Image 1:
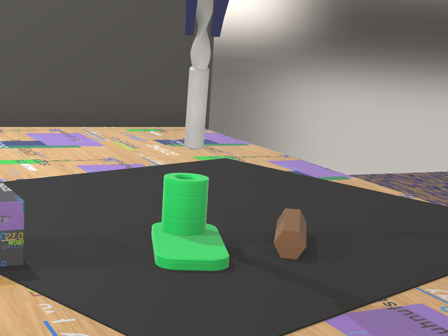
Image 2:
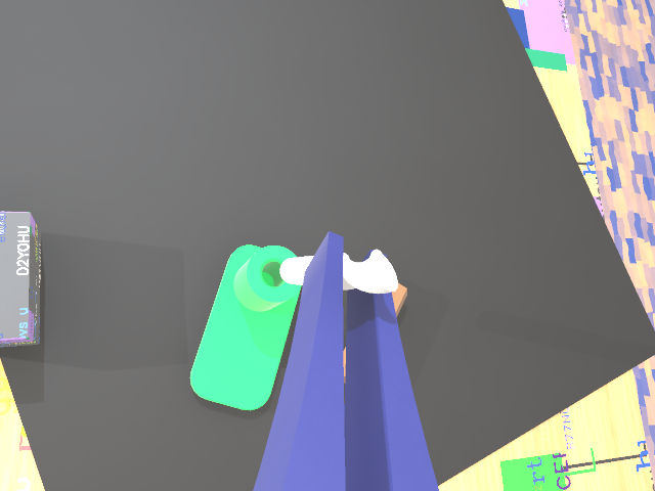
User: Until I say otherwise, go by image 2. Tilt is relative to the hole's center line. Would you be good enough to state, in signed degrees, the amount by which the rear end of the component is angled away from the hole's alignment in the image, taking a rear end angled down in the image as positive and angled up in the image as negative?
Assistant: +11°
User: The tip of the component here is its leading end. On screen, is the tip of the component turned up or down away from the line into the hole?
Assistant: up
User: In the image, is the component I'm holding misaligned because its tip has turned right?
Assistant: Yes
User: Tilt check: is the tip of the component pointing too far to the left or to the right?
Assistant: right
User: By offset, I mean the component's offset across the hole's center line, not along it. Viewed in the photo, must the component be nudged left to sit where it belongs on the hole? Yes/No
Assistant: Yes
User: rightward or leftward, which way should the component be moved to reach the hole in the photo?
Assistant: leftward
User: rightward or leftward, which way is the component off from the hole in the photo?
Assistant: rightward
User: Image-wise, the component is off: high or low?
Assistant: Low
